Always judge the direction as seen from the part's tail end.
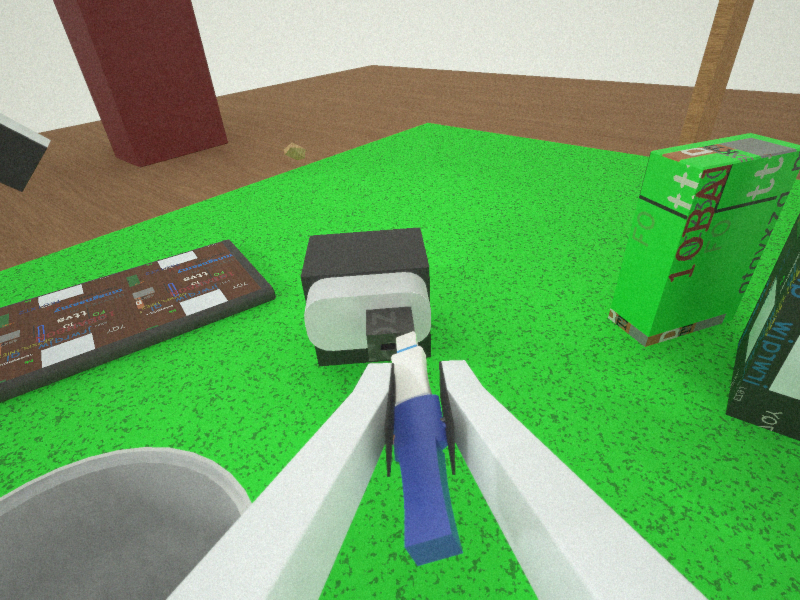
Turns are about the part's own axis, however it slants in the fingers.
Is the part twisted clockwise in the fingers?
No

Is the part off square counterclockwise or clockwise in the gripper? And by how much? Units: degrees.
Counterclockwise, 18.7 deg
